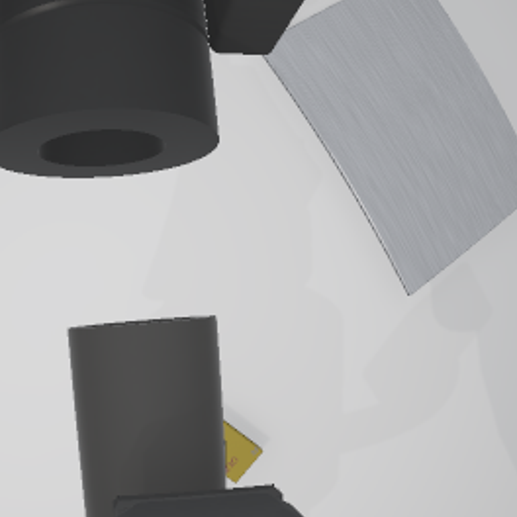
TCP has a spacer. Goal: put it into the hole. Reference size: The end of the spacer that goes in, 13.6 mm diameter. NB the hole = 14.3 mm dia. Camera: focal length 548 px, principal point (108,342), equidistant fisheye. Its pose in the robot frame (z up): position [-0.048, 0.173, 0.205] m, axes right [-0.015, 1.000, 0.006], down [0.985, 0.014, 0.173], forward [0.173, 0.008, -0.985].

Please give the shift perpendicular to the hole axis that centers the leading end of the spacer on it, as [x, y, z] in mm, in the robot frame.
[1.3, -2.7, -9.7]
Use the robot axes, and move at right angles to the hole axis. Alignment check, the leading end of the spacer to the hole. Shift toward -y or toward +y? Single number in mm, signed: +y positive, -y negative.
-3
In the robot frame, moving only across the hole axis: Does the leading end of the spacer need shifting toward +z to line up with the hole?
No
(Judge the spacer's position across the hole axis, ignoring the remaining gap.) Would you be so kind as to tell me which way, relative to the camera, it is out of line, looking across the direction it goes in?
Toward the camera
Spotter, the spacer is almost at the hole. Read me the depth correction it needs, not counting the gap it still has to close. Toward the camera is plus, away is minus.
-10 mm
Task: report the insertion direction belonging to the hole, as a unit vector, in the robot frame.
[-0.99, -0.07, -0.11]
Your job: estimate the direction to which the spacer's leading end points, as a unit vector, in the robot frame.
[-0.99, -0.10, -0.12]
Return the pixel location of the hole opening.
(101,149)
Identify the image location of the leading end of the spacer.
(142,321)
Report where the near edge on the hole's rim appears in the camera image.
(98,129)
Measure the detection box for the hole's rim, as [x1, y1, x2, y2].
[37, 129, 165, 166]
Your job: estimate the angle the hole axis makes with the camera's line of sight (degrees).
73°
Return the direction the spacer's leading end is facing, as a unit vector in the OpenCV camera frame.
[-0.09, -0.99, -0.06]
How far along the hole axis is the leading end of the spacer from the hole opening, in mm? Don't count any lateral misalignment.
19 mm
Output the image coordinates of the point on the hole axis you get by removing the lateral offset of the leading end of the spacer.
(110,321)
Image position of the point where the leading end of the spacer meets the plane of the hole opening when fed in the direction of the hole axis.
(130,119)
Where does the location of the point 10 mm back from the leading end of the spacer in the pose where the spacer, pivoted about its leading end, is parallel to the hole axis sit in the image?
(147,429)
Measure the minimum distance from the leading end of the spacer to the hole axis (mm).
10 mm
